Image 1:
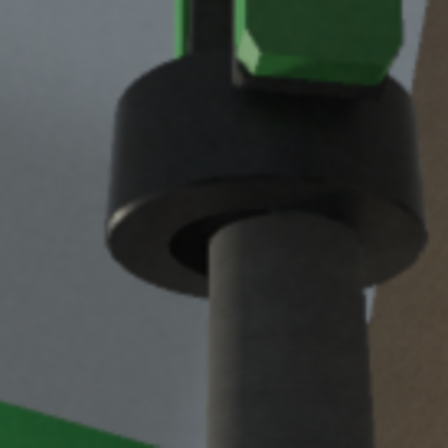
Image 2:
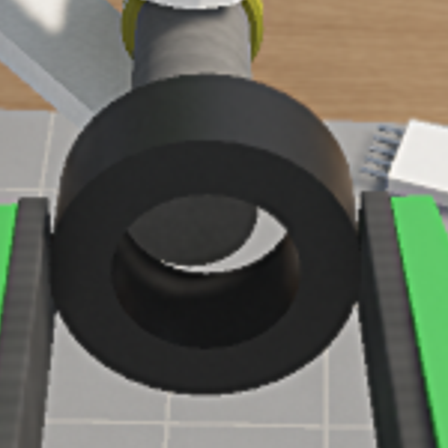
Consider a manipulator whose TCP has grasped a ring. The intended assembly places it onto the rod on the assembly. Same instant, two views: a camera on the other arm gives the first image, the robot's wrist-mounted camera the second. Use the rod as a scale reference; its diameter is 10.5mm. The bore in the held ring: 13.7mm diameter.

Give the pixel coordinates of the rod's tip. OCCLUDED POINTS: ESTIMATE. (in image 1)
(286, 246)
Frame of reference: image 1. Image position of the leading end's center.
(266, 249)
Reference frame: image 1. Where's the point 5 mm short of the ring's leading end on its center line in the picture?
(265, 183)
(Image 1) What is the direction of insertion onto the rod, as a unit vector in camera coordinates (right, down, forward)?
[0.00, 0.81, -0.59]
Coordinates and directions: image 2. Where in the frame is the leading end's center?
(207, 200)
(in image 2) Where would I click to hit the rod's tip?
(190, 211)
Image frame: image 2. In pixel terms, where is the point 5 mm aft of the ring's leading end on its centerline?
(207, 236)
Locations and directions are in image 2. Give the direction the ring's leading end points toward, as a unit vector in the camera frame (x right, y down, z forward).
[-0.08, -0.53, 0.84]
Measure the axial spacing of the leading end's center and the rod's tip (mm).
0.3 mm
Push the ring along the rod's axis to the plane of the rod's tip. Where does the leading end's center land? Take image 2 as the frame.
(207, 198)
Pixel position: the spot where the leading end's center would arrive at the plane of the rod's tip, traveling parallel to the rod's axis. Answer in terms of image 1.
(266, 252)
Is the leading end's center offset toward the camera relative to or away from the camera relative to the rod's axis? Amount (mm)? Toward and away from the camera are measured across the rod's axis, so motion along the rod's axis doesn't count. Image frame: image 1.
away, 1.1 mm
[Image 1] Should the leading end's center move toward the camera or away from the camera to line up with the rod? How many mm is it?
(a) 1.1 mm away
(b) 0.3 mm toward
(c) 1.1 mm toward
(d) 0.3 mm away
c
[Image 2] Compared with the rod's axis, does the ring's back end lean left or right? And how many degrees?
left, 1°
